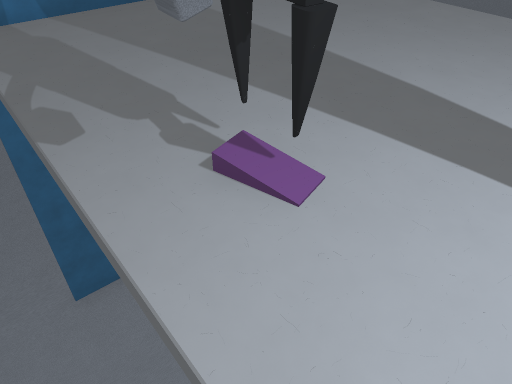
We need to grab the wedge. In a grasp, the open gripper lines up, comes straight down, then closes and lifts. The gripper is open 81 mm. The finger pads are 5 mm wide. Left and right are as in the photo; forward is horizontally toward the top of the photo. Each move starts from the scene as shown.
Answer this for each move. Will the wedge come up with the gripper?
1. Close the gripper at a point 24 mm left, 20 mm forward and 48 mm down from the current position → No
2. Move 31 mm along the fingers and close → No
